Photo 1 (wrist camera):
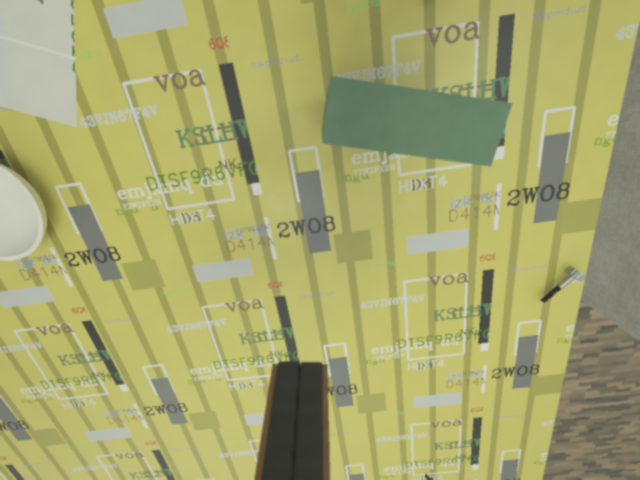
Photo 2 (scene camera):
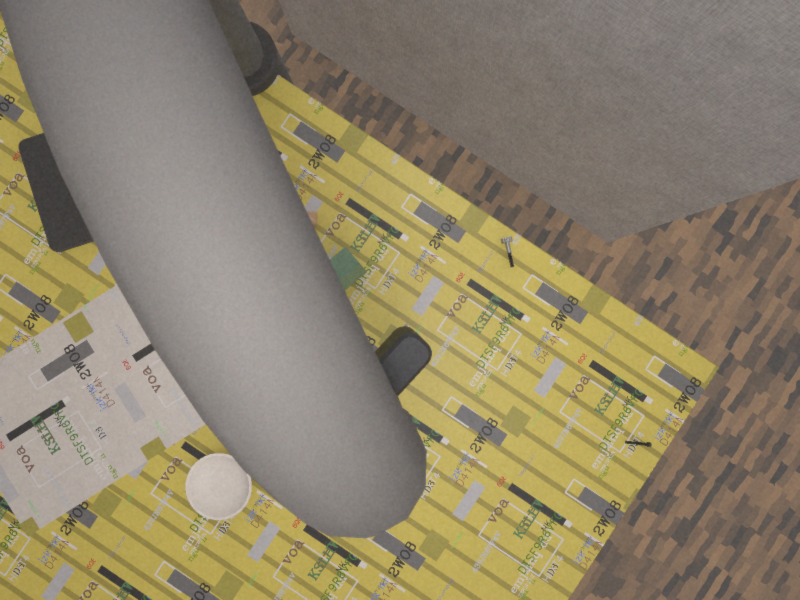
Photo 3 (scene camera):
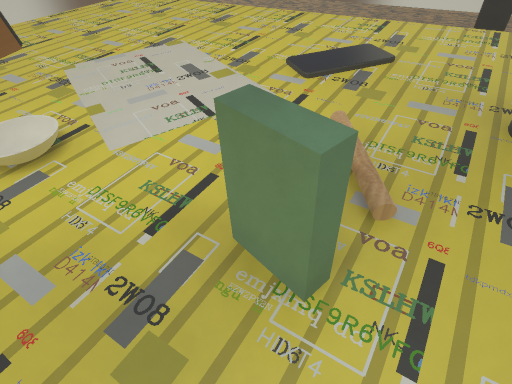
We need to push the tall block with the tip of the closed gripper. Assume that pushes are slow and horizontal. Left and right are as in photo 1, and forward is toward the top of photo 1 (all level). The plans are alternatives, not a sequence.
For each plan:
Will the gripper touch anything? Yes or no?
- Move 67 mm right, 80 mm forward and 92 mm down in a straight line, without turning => Yes
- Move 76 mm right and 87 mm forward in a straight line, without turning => No
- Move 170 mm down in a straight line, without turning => Yes
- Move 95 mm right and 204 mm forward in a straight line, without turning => No
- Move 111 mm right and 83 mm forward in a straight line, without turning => No
